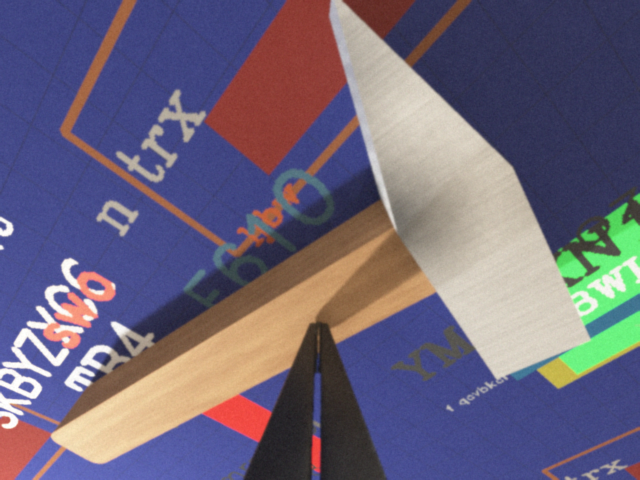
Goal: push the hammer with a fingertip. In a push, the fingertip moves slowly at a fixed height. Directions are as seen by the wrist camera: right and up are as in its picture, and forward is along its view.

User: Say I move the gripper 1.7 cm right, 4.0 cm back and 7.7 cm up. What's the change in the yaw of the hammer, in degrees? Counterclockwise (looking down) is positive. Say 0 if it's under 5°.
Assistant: -11

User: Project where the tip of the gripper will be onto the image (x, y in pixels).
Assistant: [393, 29]

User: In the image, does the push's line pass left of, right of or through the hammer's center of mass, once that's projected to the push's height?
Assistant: Left of it
